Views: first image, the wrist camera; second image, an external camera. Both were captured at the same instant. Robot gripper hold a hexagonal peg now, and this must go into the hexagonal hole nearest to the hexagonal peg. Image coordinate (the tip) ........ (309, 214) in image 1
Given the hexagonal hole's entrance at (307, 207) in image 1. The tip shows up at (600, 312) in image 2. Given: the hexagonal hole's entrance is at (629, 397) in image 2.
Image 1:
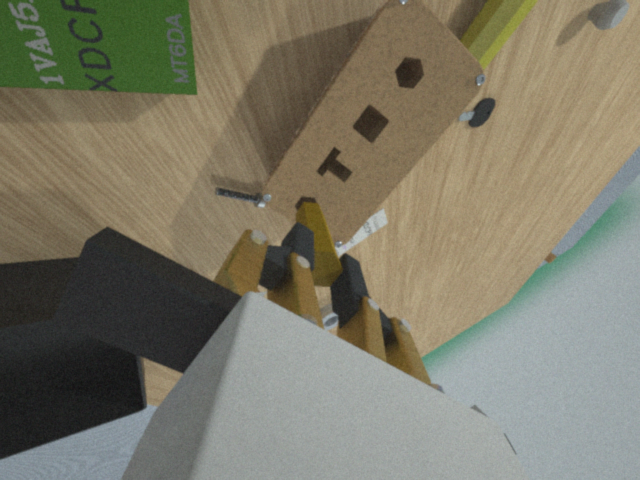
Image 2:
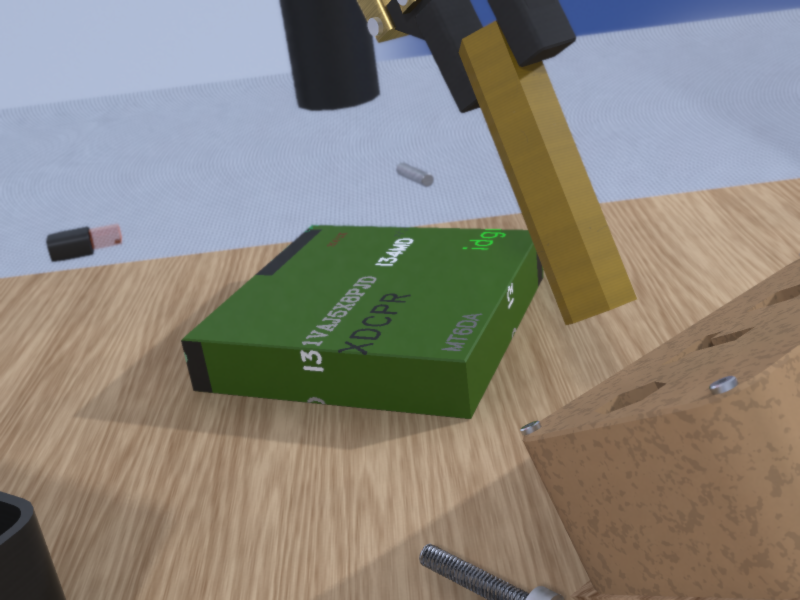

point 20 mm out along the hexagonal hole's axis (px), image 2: (590, 317)
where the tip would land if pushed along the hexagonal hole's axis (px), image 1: (310, 203)
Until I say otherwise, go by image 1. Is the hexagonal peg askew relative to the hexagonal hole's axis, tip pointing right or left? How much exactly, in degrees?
3.6° left
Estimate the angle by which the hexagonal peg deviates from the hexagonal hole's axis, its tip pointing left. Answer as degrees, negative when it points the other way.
3.6
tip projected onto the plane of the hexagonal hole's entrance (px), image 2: (639, 391)
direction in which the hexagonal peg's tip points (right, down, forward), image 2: [0.35, 0.93, -0.06]
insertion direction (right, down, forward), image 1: [-0.03, -0.46, 0.89]
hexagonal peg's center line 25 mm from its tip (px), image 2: (560, 210)
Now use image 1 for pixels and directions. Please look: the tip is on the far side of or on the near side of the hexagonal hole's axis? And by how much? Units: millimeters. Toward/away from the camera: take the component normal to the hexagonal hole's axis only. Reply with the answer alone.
3.0 mm to the near side
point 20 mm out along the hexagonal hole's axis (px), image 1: (306, 219)
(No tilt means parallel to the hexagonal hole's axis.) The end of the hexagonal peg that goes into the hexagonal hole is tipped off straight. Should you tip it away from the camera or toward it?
toward
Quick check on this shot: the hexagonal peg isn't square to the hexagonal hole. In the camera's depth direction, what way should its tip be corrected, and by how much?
Toward the camera, 4.2°
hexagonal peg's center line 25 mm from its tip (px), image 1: (312, 229)
